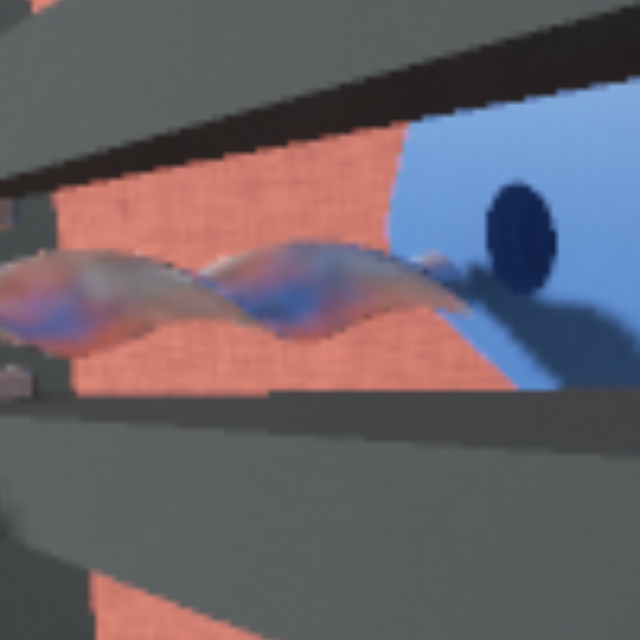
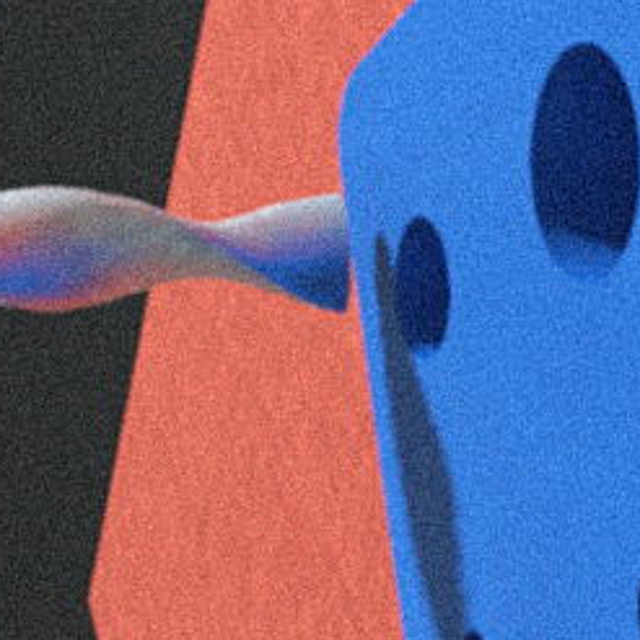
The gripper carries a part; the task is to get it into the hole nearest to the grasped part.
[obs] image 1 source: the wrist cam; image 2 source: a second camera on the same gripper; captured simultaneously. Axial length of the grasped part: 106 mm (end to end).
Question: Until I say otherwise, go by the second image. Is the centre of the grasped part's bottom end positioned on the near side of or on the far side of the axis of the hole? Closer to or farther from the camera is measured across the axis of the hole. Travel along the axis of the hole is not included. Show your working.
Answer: The second image: leading end at (340, 253), hole at (421, 288)
The first image: leading end at (449, 284), hole at (520, 239)
Let g be the gap along the axis, d the offset away from the second image's camera, and s the offset downward in the second image
s ≈ -2.7 mm
In the second image it looks 5.5 mm out along the axis: 0.94 g + 0.35 d = 5.5
In the first image it looks 3.6 mm across the axis (down is positive): 0.67 d + 0.74 s = 3.6
Solving: g = 2.7 mm, d = 8.4 mm
Final answer: far side
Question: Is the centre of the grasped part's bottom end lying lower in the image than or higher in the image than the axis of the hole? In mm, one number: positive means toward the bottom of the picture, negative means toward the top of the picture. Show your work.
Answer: Leading end at (340, 253), hole at (421, 288)
Gap along the axis ≈ 2.8 mm
Pushed straight in, it lands at (378, 252)
Its miss has a component of 36.7 px toward the top of the picture
Scale that way ≈ 13.71 px/mm
Offset = 36.7 / 13.71 = 2.7 mm
Final answer: -2.7
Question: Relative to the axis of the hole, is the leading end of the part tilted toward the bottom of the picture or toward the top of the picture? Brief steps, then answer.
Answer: Leading end at (340, 253)
20 mm back along its center line: (71, 249)
If it were straight, that would be at (70, 261)
The difference has a component of 11.9 px toward the top of the picture
At about 13.34 px/mm, that's 11.9 / 13.34 = 0.9 mm
Its tail end leans asin(0.9 / 20) = 3° that way, so its leading end points toward the bottom of the picture
Final answer: down
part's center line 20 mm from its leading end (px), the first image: (273, 293)
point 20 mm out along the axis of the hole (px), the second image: (137, 296)
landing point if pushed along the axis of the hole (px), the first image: (472, 282)
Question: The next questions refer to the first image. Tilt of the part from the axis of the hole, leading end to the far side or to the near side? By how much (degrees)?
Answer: 1° to the near side
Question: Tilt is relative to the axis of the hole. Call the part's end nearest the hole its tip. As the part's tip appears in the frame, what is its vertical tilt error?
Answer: Tip tilted down
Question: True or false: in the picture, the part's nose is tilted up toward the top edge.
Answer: False
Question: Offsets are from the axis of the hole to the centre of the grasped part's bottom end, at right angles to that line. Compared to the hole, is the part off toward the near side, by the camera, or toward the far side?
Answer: Toward the far side, 8.0 mm.
